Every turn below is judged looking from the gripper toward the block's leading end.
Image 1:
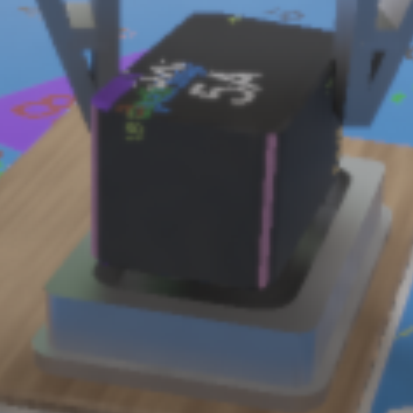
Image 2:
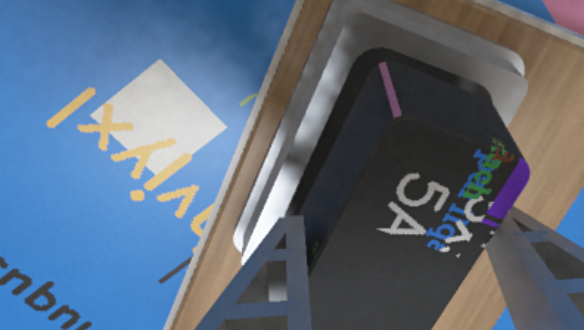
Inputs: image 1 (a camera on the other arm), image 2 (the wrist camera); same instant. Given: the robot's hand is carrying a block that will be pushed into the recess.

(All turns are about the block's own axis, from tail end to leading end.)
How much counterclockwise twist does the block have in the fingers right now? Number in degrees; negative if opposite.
-26.0
